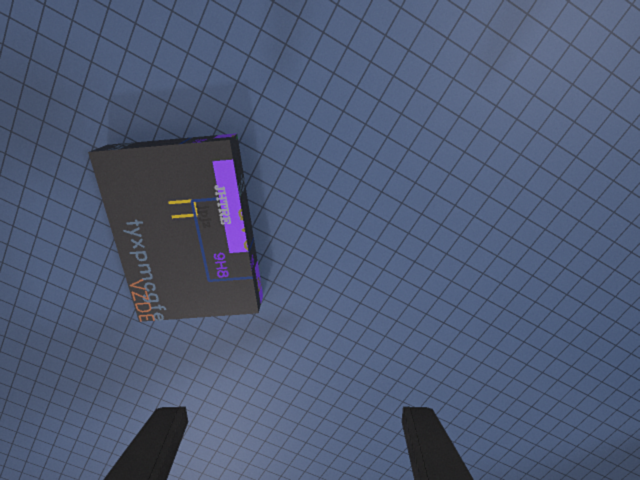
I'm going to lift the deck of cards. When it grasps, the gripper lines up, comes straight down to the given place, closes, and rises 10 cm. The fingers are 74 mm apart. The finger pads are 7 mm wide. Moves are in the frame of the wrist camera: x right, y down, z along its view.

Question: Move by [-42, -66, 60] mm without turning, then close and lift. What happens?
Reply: A finger hits the deck of cards on the way in.

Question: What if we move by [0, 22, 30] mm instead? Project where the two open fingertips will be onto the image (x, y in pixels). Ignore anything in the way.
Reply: [209, 436] and [388, 436]

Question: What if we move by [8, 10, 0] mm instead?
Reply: [210, 441] and [424, 442]
